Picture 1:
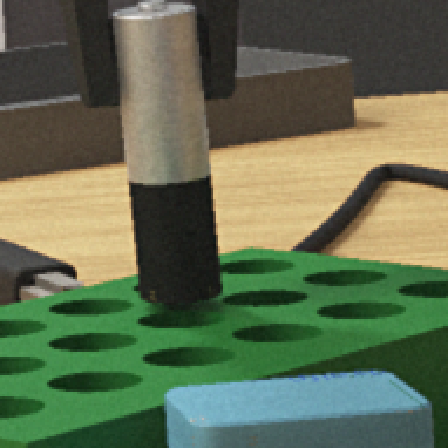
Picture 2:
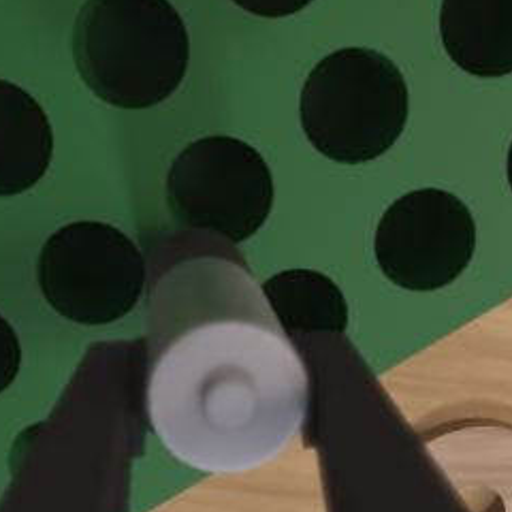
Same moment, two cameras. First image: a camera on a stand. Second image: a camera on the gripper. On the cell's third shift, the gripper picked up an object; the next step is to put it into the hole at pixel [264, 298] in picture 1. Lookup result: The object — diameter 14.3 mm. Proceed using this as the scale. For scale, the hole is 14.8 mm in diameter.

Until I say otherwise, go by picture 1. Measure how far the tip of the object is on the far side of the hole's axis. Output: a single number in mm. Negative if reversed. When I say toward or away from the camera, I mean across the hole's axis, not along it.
-3.5
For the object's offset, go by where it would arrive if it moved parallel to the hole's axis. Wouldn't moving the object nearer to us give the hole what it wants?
No
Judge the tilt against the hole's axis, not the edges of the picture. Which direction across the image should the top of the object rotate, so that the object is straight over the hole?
Right
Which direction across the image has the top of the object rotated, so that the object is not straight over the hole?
Left
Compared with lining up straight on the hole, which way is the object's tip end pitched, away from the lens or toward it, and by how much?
Away from the lens, 2°
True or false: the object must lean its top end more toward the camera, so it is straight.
False
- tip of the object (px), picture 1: (181, 295)
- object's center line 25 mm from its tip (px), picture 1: (167, 153)
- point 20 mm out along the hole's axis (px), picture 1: (257, 183)
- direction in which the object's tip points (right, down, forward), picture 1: [0.11, 0.99, 0.08]
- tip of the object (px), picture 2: (196, 278)
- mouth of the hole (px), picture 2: (91, 274)
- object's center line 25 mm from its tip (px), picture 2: (209, 326)
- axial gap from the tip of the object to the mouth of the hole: 1.7 mm
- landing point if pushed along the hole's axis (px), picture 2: (196, 275)
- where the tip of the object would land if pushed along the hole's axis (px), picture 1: (182, 305)
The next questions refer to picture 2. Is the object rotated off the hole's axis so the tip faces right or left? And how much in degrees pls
2 degrees left
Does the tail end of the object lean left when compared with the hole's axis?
no
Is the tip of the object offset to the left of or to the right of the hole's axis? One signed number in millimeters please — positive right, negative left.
14.6
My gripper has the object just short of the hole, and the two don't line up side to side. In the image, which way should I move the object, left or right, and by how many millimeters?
Left, 14.6 mm
